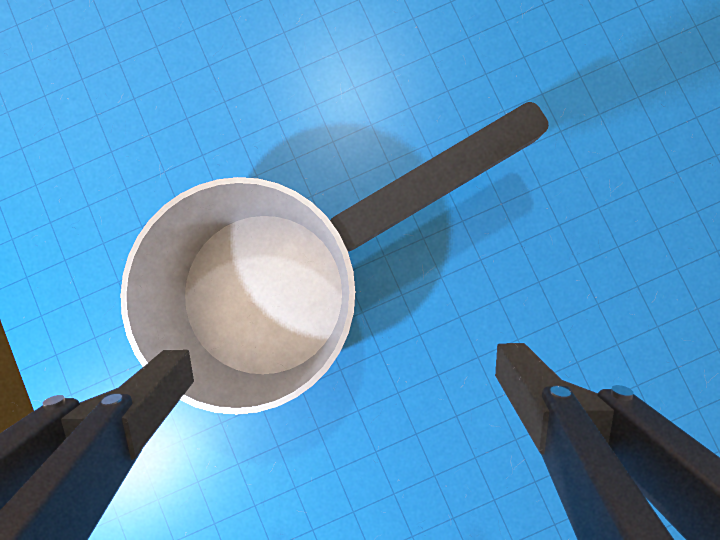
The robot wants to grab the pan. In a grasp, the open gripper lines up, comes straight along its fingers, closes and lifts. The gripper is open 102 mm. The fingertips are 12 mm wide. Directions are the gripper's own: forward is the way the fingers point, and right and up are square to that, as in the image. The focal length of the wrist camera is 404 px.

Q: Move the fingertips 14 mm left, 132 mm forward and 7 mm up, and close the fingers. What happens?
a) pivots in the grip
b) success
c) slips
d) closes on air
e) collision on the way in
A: a

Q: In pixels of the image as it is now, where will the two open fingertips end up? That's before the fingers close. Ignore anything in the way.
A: [253, 253] and [411, 249]

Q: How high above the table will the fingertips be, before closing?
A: 43 mm

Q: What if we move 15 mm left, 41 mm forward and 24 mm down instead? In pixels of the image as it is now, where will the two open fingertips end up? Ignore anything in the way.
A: [203, 367] and [429, 363]

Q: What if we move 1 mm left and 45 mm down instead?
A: [207, 475] and [486, 471]
